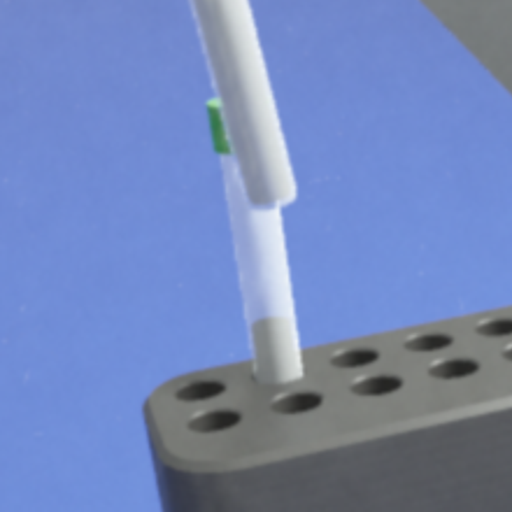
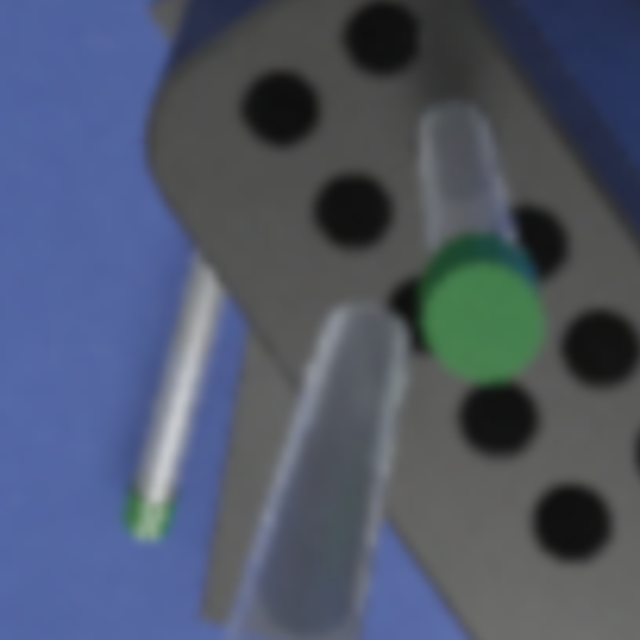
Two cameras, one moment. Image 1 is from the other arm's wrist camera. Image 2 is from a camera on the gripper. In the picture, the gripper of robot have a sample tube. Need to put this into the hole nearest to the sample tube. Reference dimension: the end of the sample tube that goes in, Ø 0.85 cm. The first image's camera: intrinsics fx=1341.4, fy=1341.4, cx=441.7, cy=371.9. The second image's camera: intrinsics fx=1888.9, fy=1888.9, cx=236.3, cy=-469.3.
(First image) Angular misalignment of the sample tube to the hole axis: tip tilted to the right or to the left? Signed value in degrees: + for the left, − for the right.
-6
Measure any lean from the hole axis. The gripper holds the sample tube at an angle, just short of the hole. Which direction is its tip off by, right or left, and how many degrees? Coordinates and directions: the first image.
Right, 6 degrees
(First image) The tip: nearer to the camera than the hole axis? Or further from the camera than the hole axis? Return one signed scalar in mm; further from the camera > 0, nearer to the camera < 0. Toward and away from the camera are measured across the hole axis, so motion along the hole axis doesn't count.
1.1
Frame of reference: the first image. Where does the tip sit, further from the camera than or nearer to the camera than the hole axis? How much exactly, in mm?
Further, 1.1 mm
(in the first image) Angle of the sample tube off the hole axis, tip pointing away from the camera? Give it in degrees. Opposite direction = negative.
3
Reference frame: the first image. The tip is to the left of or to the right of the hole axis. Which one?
Right
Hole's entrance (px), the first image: [296, 401]
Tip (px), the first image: [272, 201]
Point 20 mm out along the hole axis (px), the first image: [280, 292]
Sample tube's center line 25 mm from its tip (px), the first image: [231, 51]
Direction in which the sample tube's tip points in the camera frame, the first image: [0.19, 0.88, 0.44]
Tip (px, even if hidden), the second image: [365, 345]
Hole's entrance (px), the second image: [353, 211]
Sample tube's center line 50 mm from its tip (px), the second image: [305, 586]
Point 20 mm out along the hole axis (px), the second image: [352, 280]
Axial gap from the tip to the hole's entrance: 35.3 mm
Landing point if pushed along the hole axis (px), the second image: [364, 213]
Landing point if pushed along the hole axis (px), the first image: [300, 398]
